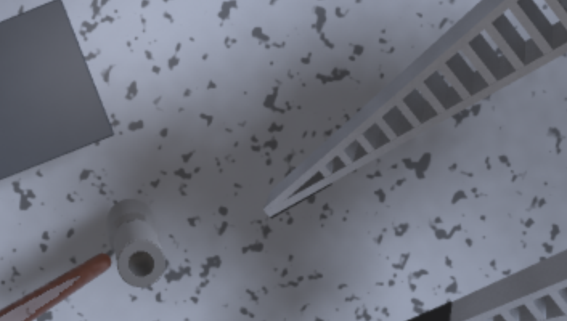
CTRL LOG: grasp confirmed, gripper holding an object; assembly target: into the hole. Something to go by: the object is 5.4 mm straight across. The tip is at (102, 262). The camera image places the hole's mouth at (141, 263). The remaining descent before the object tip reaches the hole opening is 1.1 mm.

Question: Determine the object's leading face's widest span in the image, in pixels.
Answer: 18
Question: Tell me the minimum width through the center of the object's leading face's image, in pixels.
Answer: 18
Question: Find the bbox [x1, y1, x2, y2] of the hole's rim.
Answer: [128, 251, 154, 276]
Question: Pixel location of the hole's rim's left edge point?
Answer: (128, 263)
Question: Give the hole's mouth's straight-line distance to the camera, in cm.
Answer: 29.0 cm
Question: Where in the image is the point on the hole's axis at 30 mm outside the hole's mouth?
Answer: (147, 287)
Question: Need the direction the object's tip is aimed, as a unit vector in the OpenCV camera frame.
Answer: [0.20, -0.04, 0.98]
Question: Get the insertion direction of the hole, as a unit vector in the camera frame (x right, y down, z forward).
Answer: [0.00, -0.12, 0.99]
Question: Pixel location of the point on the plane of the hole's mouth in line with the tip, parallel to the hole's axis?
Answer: (102, 261)
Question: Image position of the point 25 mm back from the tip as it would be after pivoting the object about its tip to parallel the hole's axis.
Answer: (103, 281)
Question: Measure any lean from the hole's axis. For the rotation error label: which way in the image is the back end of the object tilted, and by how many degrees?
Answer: Left, 12°
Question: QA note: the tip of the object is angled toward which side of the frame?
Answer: Right
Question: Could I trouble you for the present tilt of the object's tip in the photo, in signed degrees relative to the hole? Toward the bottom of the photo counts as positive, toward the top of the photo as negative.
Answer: +4°
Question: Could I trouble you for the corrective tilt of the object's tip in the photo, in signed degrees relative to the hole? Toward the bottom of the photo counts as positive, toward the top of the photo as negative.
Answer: -4°
